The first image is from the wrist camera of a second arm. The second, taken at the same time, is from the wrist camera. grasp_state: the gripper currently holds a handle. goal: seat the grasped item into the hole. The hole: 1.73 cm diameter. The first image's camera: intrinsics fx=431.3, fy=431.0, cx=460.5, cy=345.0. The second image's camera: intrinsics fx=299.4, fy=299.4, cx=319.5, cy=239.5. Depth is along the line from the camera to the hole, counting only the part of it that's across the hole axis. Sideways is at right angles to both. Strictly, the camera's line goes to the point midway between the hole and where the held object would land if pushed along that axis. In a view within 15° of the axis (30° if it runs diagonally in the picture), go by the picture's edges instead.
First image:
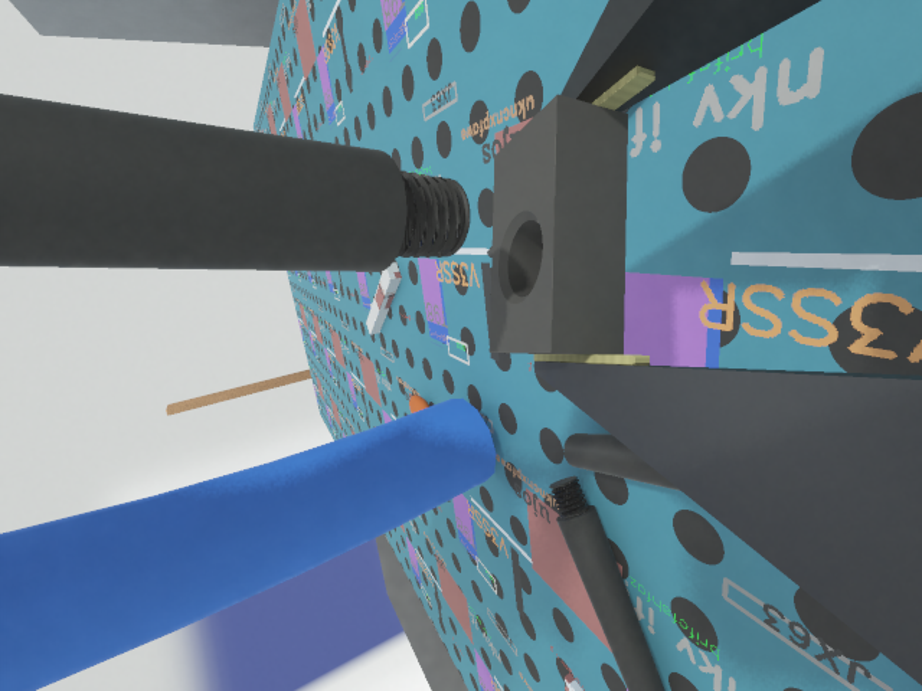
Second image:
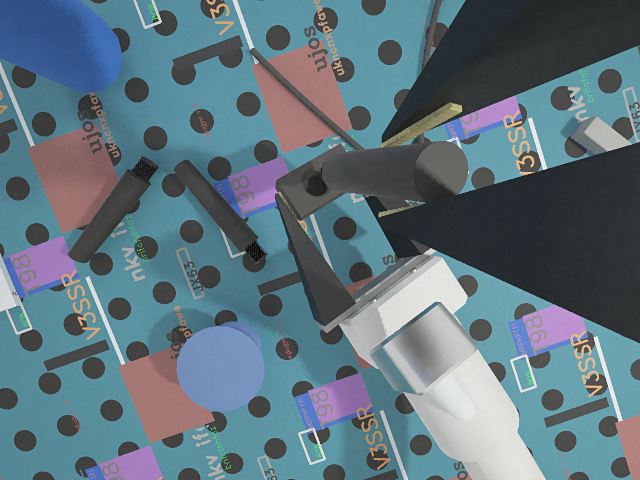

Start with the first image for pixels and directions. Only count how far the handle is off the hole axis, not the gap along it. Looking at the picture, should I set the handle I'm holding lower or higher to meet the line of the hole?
lower

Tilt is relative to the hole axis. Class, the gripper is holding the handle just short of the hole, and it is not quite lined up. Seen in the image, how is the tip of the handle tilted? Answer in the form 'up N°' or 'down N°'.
up 3.6°

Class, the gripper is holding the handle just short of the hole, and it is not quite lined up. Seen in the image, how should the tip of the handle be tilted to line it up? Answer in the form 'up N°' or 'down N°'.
down 3.6°

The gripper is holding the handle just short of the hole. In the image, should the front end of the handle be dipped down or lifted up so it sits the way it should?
down

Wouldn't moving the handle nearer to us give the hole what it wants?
No

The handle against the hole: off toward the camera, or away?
toward the camera

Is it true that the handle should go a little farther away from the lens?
Yes

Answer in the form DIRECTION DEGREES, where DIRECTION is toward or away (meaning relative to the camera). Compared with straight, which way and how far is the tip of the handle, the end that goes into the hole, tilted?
away 20.6

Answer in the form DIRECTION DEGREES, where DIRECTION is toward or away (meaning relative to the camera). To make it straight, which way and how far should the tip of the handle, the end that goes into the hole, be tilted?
toward 20.6

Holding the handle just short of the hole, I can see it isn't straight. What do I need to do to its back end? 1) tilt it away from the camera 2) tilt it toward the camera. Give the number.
1
